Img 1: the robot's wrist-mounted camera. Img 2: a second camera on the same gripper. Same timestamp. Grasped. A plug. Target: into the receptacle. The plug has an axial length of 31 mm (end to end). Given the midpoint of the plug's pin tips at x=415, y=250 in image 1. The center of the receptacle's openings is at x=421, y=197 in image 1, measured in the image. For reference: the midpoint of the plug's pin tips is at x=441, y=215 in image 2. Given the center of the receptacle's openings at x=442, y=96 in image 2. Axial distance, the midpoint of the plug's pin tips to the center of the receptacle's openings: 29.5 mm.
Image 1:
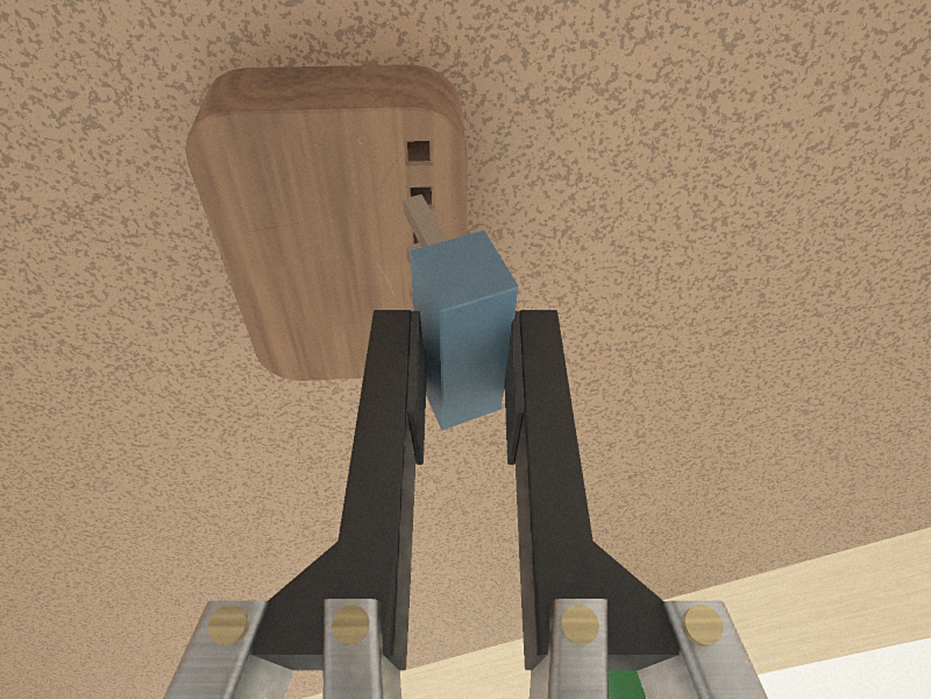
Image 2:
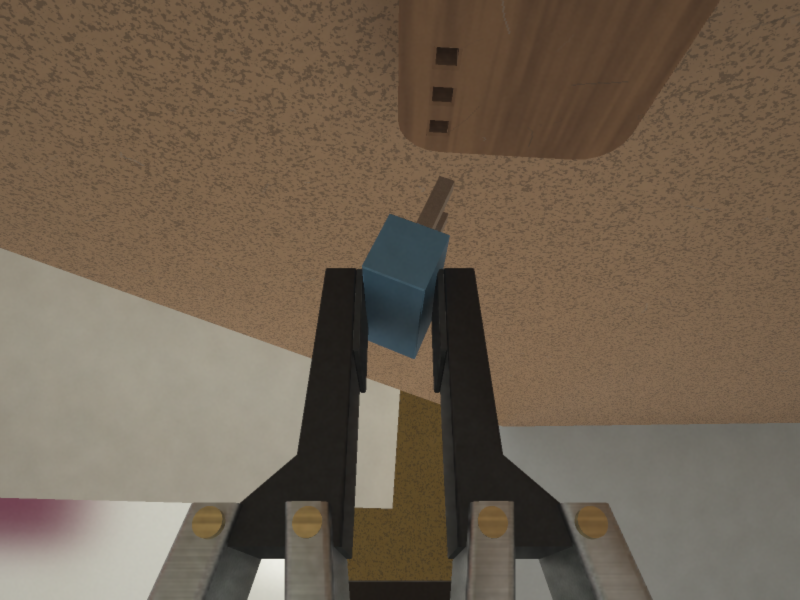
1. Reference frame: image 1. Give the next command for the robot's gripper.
Tilt the plug's rear end 19° left and 6° to the near side, pivoting on its leading end. Move the plug 2 mm right and 8 mm to the far side. Then guide it straight in.

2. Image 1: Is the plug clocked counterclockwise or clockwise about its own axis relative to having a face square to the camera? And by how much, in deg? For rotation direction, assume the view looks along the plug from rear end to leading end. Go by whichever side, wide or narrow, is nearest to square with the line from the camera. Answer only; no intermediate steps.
Clockwise, 17°

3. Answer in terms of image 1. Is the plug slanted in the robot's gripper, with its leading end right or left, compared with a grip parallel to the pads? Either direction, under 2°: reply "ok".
Left

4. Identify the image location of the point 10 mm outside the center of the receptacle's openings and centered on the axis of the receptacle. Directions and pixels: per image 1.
x=421, y=223

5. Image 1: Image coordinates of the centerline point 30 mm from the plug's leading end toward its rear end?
x=474, y=364

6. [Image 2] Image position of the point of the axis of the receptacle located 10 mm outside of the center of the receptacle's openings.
x=440, y=129

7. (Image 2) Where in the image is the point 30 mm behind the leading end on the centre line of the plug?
x=392, y=317

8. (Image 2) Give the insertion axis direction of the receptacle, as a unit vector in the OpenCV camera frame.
[0.06, -0.93, 0.35]

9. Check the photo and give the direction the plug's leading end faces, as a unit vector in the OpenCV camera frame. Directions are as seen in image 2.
[0.39, -0.82, 0.42]

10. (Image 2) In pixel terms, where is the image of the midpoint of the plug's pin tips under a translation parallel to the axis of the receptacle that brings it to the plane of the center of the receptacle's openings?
x=444, y=118

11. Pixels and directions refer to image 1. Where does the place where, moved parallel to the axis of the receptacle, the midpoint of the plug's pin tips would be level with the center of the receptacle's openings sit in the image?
x=413, y=169
